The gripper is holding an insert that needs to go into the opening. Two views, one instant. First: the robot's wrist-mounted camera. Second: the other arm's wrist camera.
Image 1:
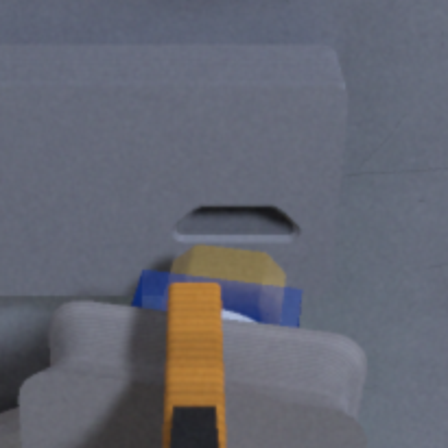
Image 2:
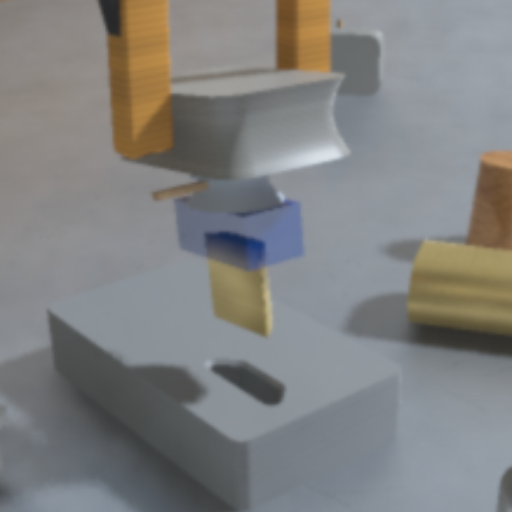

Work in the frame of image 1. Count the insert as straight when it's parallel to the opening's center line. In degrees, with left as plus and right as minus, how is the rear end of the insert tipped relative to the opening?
+8.2°
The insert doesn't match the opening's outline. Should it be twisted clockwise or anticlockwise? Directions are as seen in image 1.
anticlockwise
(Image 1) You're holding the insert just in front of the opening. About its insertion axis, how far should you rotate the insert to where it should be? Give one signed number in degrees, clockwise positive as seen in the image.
-2.7°
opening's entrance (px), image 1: (236, 223)
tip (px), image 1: (230, 257)
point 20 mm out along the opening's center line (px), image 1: (239, 285)
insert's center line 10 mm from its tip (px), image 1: (224, 289)
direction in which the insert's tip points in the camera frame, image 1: [0.14, -0.52, 0.84]
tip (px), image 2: (247, 324)
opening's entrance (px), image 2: (249, 378)
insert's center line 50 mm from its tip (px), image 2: (224, 100)
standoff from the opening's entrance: 13 mm
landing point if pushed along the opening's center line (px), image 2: (248, 374)
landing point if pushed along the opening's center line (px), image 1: (228, 219)
